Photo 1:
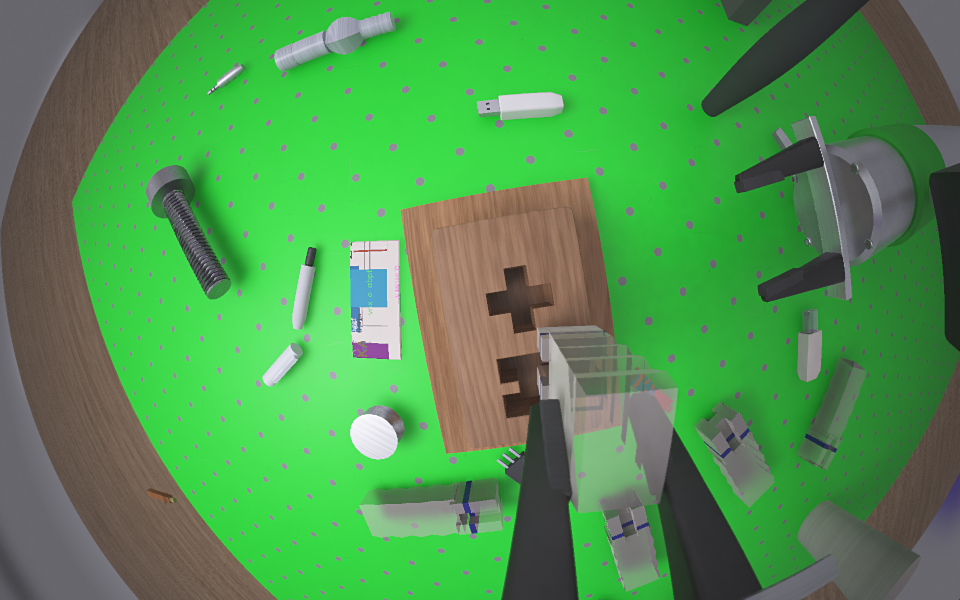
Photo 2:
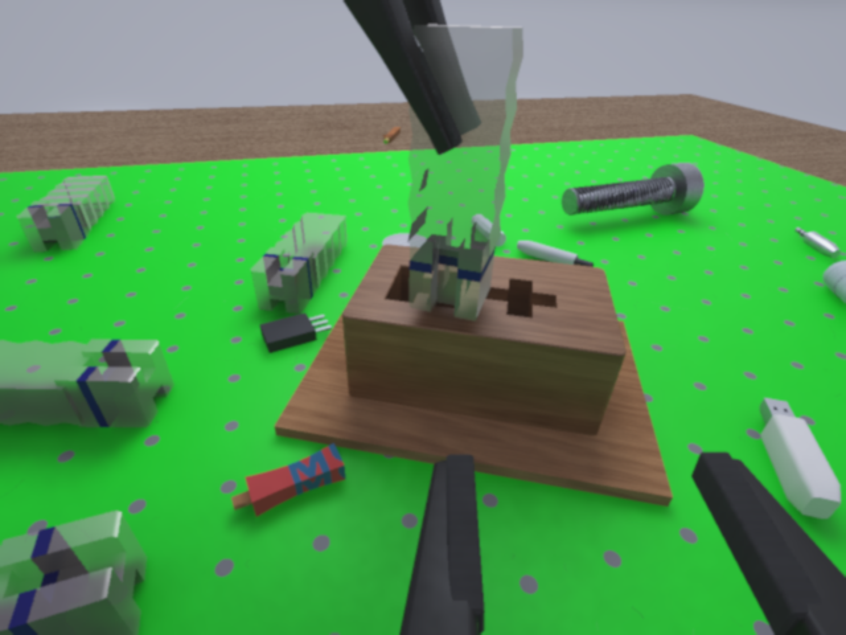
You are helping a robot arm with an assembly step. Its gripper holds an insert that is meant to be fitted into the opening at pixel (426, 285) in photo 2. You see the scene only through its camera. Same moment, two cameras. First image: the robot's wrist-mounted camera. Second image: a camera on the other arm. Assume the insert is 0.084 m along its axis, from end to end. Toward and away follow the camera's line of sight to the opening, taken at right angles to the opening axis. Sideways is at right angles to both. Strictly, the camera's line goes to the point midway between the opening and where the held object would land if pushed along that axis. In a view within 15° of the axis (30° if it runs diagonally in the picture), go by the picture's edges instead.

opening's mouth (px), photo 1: [533, 384]
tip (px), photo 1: [566, 354]
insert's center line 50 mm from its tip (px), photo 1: [591, 396]
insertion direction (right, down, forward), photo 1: [0.07, -0.05, 1.00]
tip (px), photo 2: [451, 298]
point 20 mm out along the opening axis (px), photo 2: [428, 238]
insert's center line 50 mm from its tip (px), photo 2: [461, 156]
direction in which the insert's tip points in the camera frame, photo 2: [-0.02, 0.84, 0.54]
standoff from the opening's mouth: 4.7 mm
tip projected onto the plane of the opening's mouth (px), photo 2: [450, 309]
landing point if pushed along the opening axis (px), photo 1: [564, 352]
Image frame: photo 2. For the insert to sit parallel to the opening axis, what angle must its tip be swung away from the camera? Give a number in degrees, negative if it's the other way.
2.0
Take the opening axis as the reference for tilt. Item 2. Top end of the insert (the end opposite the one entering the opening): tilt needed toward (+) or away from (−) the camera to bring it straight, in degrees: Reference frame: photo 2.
2.0°
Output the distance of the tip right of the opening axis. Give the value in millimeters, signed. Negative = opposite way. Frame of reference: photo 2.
9.6
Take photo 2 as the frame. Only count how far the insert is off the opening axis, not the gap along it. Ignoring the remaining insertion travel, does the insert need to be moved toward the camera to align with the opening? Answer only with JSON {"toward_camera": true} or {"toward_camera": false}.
{"toward_camera": false}
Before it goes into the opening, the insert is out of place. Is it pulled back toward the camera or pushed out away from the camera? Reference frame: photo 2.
Pulled back
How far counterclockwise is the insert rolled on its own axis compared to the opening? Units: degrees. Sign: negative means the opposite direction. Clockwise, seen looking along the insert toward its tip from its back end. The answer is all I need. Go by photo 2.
-7.7
